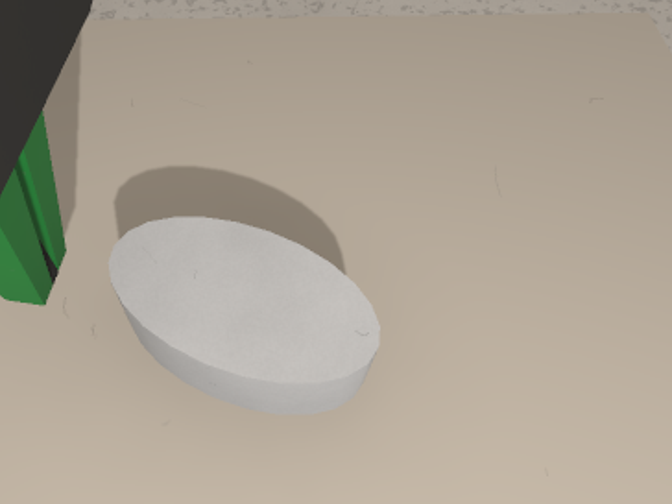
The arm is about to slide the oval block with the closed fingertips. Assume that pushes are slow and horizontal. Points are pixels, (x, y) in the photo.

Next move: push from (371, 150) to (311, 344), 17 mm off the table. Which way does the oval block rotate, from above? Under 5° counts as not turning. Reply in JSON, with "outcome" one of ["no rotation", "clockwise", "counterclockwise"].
{"outcome": "clockwise"}
